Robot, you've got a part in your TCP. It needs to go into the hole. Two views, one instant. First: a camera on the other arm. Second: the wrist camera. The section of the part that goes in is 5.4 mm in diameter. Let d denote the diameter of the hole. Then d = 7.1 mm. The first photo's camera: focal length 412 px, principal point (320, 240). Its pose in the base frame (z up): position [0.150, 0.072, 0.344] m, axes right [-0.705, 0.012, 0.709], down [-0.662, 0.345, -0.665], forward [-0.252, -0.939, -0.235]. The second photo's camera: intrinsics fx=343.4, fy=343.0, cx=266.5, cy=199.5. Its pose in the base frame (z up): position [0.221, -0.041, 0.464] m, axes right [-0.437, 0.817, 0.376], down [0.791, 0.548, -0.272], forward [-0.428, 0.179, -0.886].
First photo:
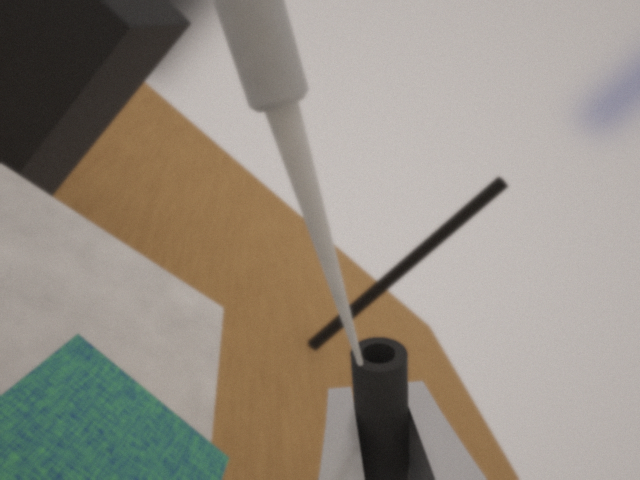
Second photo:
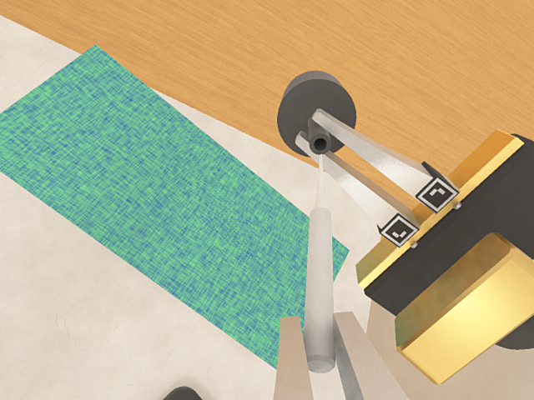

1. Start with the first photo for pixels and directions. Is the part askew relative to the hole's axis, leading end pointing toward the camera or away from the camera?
Away
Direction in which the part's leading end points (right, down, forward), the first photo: [0.27, 0.87, 0.41]
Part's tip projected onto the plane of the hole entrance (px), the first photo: (360, 366)
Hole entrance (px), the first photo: (378, 353)
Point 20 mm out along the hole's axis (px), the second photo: (322, 155)
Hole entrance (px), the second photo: (320, 144)
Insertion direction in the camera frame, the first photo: [0.08, 0.94, 0.34]

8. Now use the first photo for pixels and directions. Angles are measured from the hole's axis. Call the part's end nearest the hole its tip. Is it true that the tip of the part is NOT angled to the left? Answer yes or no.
yes

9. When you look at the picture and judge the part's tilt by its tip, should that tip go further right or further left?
The tip should go further left.
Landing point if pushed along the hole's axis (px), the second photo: (321, 154)

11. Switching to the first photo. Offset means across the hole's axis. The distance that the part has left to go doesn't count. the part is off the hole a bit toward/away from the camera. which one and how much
toward, 4 mm

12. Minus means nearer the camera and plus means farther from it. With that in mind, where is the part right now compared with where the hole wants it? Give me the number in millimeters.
-4 mm
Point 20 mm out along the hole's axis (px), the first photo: (375, 266)
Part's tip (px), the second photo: (321, 154)
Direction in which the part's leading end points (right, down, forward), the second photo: [0.13, -0.60, 0.79]
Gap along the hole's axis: 1 mm
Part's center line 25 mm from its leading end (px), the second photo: (320, 179)
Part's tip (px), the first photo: (360, 363)

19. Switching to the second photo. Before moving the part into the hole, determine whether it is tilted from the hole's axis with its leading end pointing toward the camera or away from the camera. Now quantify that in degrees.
11 degrees toward

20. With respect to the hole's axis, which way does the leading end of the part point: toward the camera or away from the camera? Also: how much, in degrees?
11 degrees toward
